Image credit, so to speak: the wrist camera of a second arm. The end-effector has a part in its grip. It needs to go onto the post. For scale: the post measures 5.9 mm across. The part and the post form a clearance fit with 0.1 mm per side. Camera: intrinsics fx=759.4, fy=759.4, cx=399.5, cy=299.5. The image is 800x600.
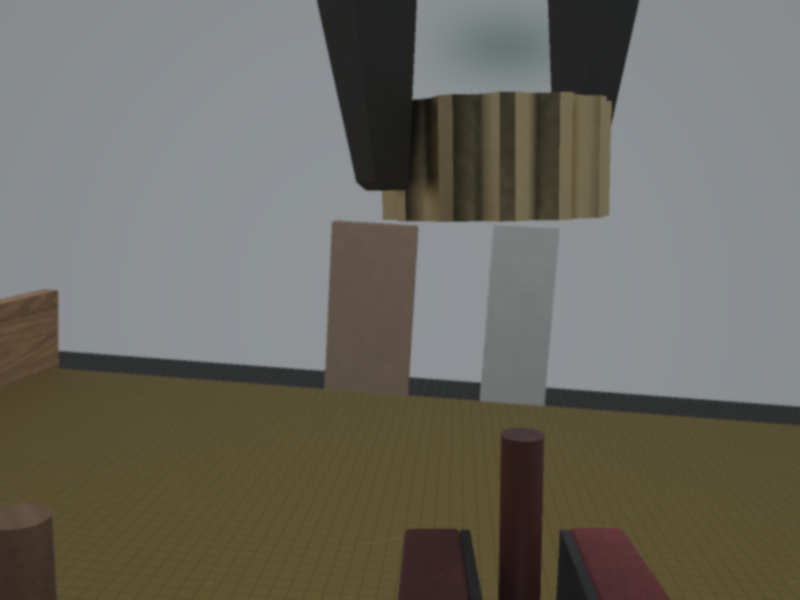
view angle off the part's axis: 88°
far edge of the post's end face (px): (522,427)
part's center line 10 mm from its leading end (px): (493,142)
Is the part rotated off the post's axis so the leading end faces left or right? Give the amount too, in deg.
1° right
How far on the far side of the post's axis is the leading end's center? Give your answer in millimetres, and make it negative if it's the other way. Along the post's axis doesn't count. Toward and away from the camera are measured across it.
5
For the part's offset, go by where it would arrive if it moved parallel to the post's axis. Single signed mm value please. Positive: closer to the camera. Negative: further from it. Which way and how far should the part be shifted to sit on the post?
5
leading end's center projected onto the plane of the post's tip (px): (491,421)
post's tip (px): (522,434)
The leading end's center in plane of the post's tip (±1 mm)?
no
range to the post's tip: 10.5 cm
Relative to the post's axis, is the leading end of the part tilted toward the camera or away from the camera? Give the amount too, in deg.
0°
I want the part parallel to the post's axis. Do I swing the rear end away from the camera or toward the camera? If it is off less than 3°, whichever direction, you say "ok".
ok
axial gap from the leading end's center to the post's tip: 29 mm
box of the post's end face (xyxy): [500, 427, 544, 441]
